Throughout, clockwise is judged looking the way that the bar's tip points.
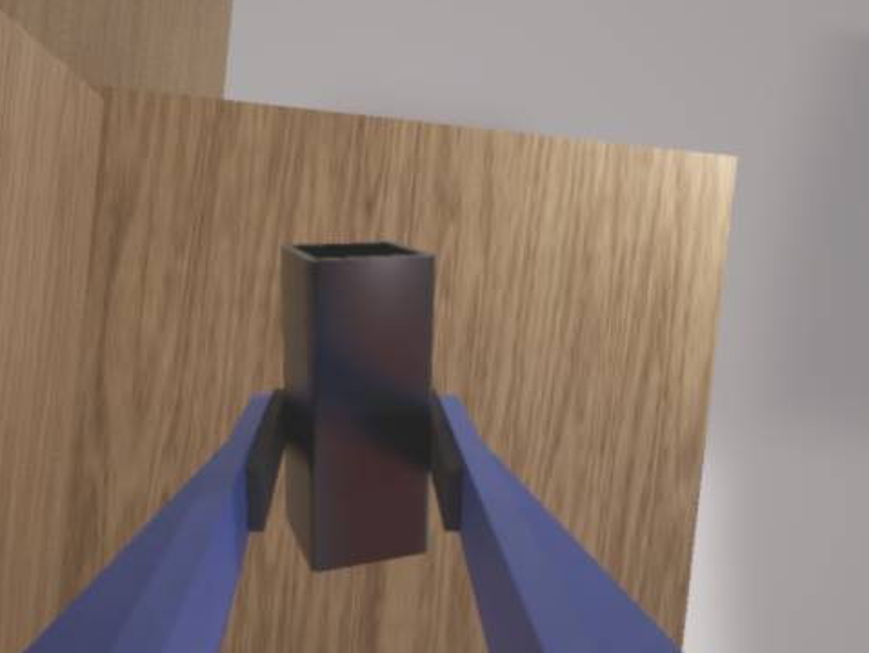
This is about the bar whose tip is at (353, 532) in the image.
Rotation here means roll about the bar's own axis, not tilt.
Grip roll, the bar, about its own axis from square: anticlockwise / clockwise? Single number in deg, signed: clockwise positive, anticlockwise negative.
-18
